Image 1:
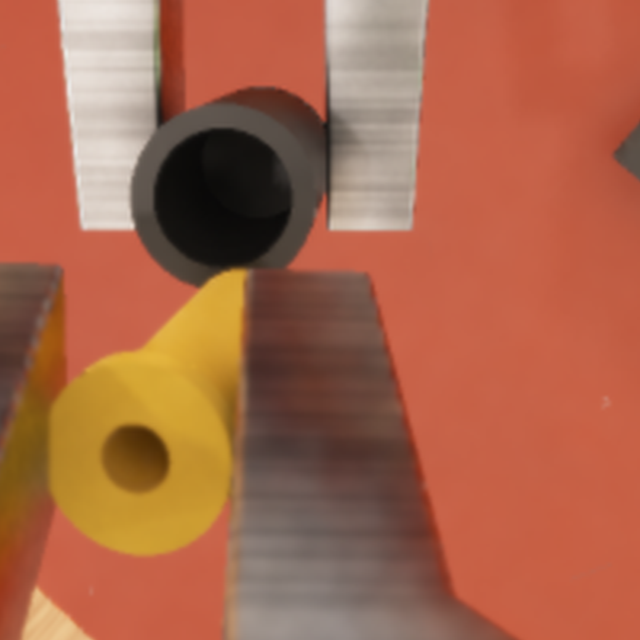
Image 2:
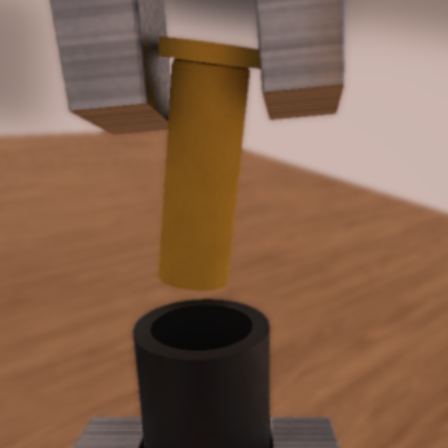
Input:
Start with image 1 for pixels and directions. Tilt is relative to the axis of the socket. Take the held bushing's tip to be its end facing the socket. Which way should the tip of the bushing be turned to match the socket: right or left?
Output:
Left
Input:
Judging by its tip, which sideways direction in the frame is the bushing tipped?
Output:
Right
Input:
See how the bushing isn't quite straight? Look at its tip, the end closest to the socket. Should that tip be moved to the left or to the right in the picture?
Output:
Left
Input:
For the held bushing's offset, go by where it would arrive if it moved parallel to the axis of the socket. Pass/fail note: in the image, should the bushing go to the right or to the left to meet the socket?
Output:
To the left
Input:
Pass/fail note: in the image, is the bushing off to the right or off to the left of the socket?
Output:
Off to the right
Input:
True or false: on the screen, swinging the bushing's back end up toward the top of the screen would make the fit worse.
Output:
False
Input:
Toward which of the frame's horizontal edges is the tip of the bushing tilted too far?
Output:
Toward the top edge
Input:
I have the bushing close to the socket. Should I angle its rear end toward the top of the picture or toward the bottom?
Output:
Top
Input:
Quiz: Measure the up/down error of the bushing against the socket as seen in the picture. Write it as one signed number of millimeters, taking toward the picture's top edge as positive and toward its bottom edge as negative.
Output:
-10 mm
